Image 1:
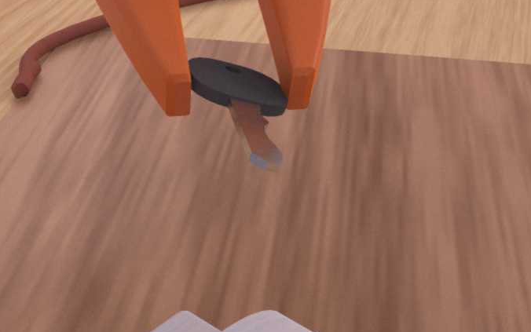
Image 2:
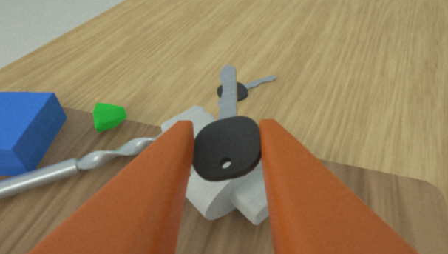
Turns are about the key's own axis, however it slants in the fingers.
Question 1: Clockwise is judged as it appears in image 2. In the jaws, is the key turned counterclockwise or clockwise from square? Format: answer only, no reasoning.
Counterclockwise
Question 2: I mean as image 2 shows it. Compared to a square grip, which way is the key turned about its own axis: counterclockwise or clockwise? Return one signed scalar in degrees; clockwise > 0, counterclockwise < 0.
-18
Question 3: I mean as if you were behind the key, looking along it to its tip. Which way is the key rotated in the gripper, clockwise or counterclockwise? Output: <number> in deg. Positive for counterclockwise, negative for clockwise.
18
